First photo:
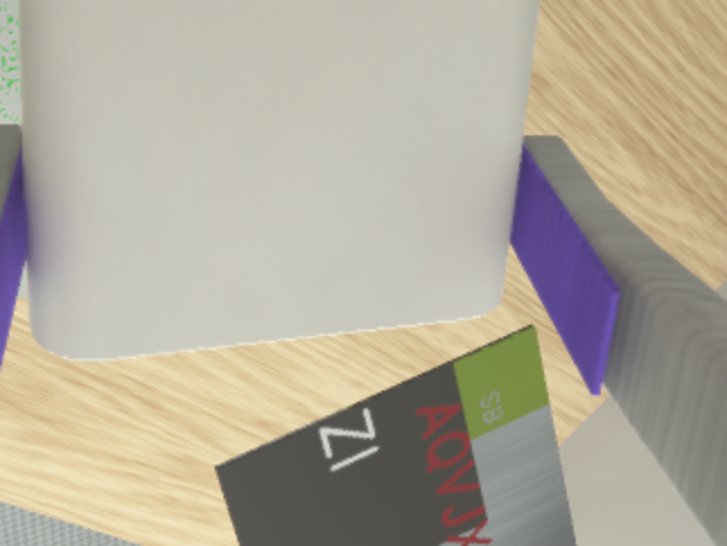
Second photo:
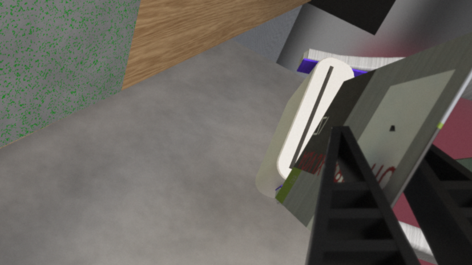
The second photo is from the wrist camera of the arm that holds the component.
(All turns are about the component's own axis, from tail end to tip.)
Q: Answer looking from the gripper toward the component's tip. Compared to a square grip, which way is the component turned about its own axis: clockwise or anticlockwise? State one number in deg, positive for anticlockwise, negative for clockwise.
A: -30.5
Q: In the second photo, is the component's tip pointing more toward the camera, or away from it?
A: away
